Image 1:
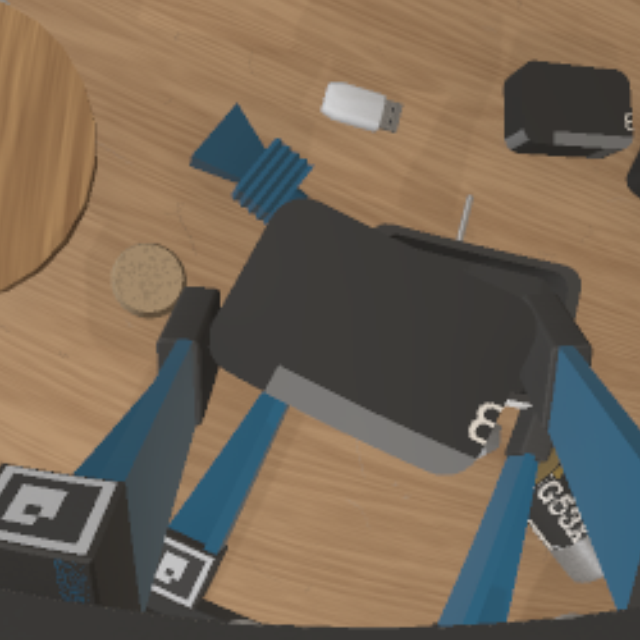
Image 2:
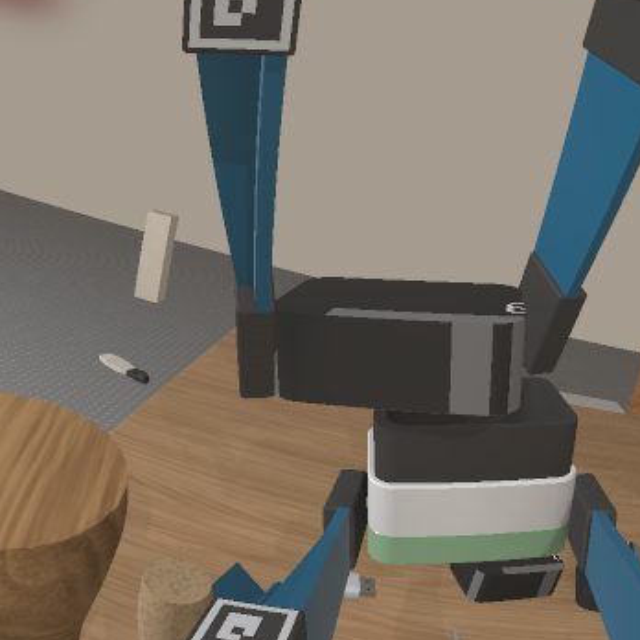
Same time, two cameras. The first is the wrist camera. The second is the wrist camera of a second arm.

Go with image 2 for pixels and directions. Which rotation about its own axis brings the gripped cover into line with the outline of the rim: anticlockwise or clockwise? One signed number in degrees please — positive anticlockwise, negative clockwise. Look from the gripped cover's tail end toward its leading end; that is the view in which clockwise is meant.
12
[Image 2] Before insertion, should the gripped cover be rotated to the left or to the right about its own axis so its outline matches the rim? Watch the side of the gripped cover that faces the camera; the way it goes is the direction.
right
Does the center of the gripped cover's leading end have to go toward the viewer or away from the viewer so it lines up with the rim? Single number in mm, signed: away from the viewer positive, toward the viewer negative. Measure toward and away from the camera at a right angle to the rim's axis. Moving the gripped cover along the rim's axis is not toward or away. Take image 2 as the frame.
14
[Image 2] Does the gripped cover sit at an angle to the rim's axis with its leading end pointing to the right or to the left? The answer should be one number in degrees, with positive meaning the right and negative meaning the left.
1
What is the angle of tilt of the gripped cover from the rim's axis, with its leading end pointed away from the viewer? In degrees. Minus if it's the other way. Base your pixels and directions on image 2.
0
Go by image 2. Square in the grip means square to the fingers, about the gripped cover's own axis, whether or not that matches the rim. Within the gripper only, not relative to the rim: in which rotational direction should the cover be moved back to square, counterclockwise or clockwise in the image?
Counterclockwise
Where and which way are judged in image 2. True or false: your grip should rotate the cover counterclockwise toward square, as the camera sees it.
True
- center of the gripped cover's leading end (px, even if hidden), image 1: [370, 339]
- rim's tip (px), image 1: [463, 315]
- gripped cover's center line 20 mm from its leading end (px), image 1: [373, 337]
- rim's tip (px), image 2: [471, 400]
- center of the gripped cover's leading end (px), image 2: [402, 378]
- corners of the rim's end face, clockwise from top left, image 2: [373, 377], [546, 376], [583, 423], [375, 428]
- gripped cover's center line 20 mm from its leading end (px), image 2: [402, 306]
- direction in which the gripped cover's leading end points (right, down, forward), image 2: [-0.02, 0.99, 0.14]
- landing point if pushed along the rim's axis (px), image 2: [401, 417]
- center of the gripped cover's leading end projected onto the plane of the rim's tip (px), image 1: [368, 340]
